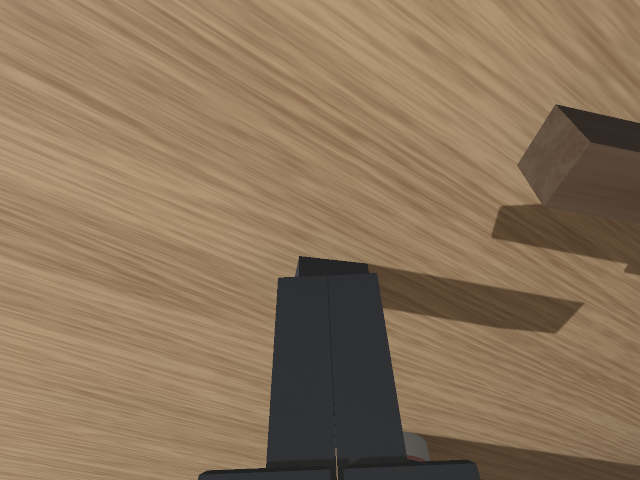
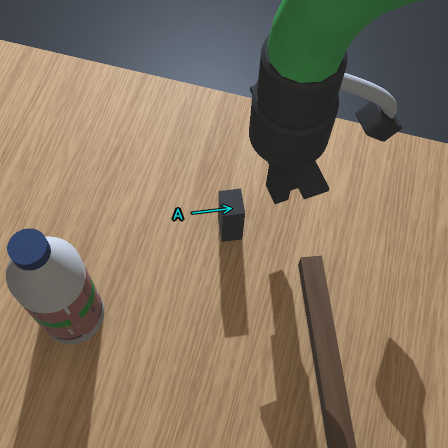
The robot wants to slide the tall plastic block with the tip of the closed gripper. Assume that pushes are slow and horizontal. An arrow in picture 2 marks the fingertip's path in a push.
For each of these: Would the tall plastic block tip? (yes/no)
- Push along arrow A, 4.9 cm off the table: yes
